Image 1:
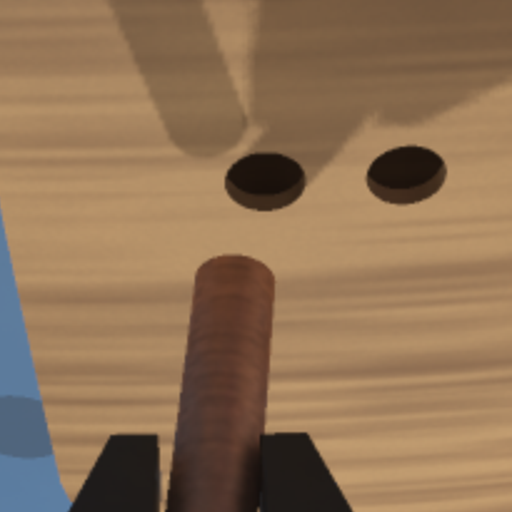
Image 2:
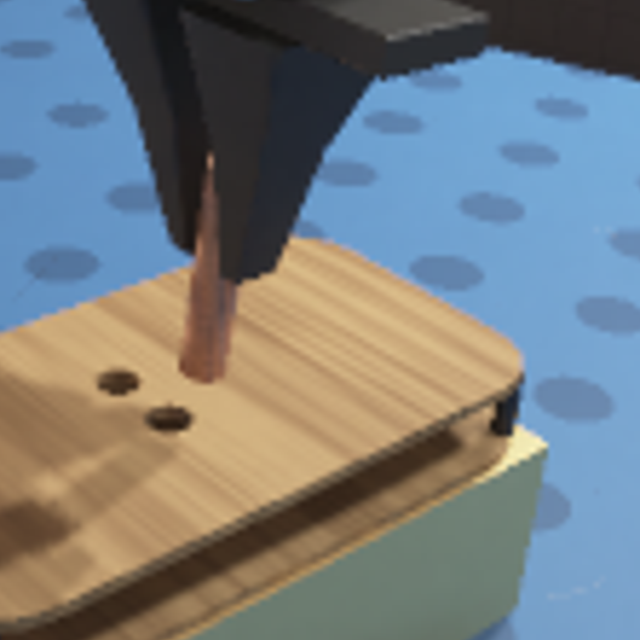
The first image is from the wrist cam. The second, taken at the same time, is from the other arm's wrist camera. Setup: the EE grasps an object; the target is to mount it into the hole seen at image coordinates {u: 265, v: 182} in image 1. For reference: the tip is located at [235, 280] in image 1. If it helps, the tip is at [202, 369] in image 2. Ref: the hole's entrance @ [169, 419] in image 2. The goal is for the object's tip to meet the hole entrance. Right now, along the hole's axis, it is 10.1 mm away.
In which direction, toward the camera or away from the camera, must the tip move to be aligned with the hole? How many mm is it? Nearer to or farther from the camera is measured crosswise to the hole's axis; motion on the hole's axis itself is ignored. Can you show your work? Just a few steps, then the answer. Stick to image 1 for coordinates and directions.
Image 1: tip at [235, 280], hole at [265, 182]
Image 2: tip at [202, 369], hole at [169, 419]
Let g be the gap along the axis, d the offset away from image 1's camera, and s the offset to the right in image 1
s ≈ -3.3 mm
In image 1 it looks 10.0 mm out along the axis: 0.68 g + 0.73 d + 0.01 s = 10.0
In image 2 it looks 5.4 mm across the axis (right is positive): 0.78 d - 0.62 s = 5.4
Solving: g = 10.1 mm, d = 4.3 mm
=> Toward, 4.3 mm
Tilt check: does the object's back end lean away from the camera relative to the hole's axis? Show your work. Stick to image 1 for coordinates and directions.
If it were straight, the object would be seen about 47° from end-on
It's seen about 50° from end-on
Its back end leans 50 - 47 = 3° away from the camera, so its tip points toward the camera
=> Yes
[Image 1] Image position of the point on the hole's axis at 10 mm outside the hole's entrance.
[267, 249]
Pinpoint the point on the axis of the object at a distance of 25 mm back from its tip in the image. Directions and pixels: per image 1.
[214, 488]
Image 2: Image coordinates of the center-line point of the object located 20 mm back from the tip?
[217, 266]
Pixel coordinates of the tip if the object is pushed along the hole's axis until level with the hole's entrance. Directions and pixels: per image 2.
[200, 419]
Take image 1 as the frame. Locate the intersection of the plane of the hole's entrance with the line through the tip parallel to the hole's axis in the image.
[234, 212]
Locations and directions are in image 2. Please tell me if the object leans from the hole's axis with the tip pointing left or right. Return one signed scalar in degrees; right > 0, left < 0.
-5
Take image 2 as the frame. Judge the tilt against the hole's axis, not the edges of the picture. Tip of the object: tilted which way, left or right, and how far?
5° to the left
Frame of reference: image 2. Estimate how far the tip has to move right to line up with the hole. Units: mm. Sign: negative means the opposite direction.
-5.4
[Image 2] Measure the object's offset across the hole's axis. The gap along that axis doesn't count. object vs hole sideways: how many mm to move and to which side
5.4 mm, left
